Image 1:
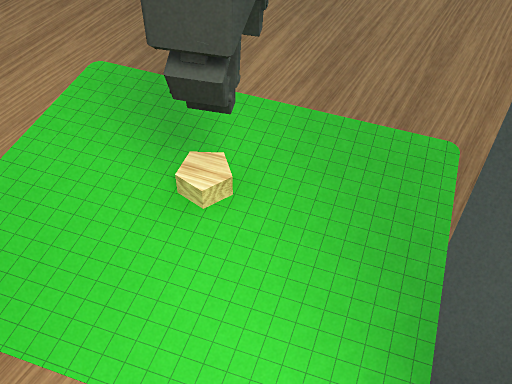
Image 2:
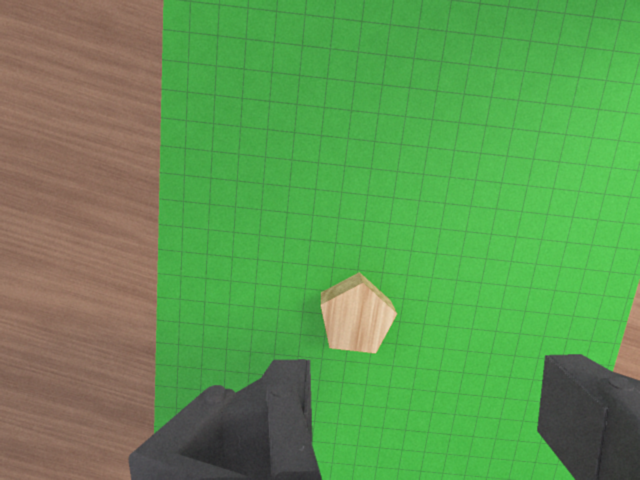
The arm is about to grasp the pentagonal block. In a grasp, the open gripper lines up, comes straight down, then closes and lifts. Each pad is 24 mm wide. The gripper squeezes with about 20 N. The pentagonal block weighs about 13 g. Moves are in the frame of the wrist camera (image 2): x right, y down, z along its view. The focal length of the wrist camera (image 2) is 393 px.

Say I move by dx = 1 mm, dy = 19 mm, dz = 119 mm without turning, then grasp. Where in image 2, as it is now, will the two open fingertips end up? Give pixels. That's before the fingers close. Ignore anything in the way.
(318, 349) and (428, 347)

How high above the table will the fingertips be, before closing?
8 mm

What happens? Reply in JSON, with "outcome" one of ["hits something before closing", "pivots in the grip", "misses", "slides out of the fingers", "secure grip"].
{"outcome": "secure grip"}
